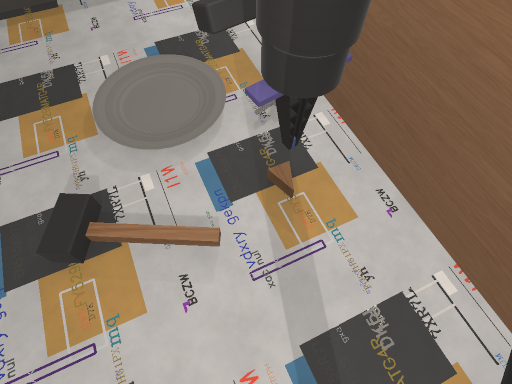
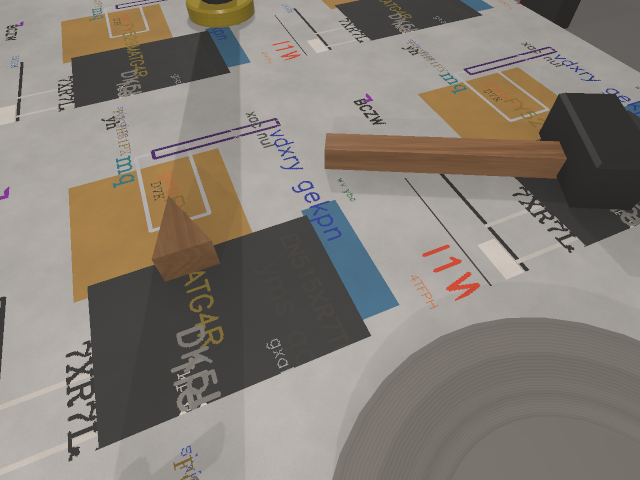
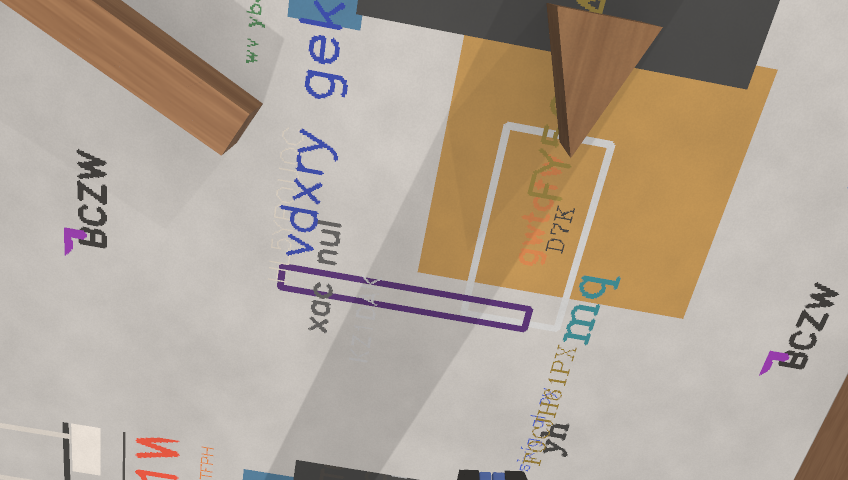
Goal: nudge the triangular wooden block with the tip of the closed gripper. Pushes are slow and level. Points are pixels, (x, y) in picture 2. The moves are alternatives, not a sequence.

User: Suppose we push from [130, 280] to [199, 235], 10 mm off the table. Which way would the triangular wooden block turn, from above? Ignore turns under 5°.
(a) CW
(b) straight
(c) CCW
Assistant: c

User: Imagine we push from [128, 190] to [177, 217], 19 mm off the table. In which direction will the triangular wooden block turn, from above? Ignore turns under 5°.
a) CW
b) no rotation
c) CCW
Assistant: a

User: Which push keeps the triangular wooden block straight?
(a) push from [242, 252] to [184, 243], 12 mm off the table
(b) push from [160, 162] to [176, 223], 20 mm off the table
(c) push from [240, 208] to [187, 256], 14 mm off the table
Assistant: (b)

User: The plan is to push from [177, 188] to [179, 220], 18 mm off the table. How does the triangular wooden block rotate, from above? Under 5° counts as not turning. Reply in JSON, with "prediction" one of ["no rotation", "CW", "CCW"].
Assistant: {"prediction": "CCW"}

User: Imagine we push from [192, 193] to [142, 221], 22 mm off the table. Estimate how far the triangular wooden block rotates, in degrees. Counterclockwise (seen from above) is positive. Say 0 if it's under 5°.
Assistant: 48

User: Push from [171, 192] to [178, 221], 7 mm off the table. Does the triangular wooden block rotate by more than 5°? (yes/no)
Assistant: no
